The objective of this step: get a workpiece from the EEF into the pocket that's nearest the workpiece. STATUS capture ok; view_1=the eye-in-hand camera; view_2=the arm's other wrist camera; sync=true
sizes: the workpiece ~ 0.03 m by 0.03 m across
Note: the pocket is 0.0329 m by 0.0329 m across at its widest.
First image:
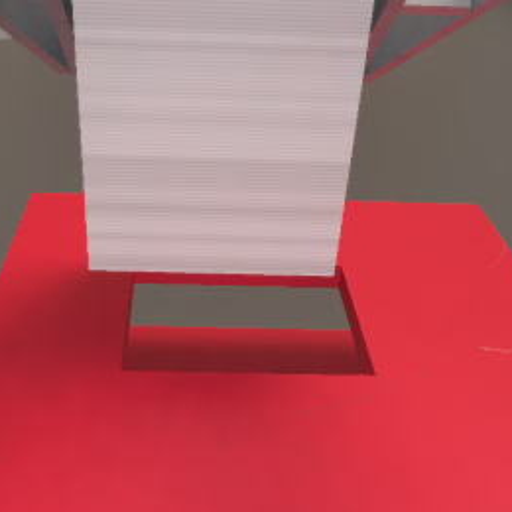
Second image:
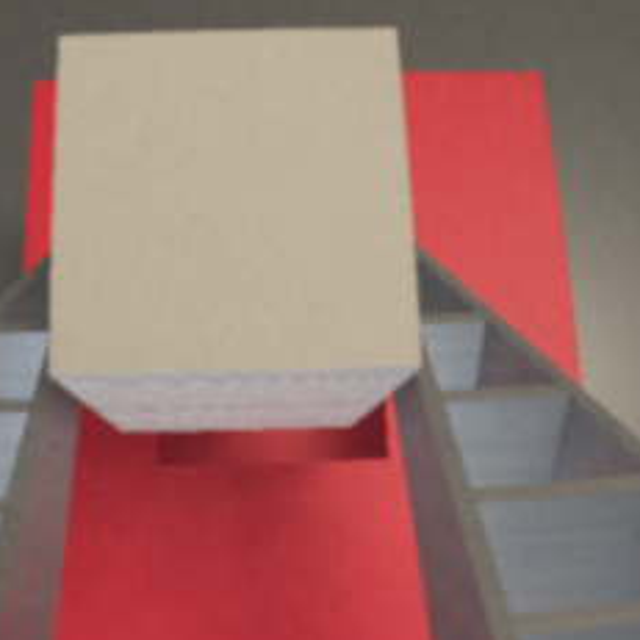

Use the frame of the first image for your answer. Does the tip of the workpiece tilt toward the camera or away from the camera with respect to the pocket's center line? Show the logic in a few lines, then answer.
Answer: Tip at (210, 219)
20 mm back along its center line: (216, 62)
If it were straight, that would be at (215, 59)
The difference has a component of 2.6 px toward the camera
At about 2.01 px/mm, that's 2.6 / 2.01 = 1.3 mm
Its top leans asin(1.3 / 20) = 4° that way, so its tip points away from the camera
Final answer: away
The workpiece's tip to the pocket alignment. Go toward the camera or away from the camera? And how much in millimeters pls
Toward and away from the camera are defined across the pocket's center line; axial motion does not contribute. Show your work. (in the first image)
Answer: The first image: tip at (210, 219), pocket at (242, 312)
The second image: tip at (234, 317), pocket at (270, 350)
Let g be the gap along the axis, d the offset away from the first image's camera, and s the offset to the right in the first image
s ≈ -5.2 mm
In the first image it looks 12.2 mm out along the axis: 0.89 g + 0.46 d + 0.01 s = 12.2
In the second image it looks 3.8 mm out along the axis: 0.22 g + 0.97 d + 0.09 s = 3.8
Solving: g = 13.0 mm, d = 1.4 mm
Final answer: toward, 1.4 mm
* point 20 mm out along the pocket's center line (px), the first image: (251, 173)
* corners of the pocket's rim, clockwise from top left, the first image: (134, 261), (341, 266), (376, 375), (120, 370)
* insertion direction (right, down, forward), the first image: [-0.03, 0.79, 0.62]
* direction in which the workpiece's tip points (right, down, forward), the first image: [-0.04, 0.75, 0.66]
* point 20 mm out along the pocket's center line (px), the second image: (274, 315)
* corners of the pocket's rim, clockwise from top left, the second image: (157, 245), (375, 240), (389, 459), (157, 465)
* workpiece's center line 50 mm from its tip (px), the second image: (231, 208)
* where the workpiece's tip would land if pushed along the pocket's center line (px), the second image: (234, 340)
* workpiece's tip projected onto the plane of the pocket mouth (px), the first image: (207, 306)
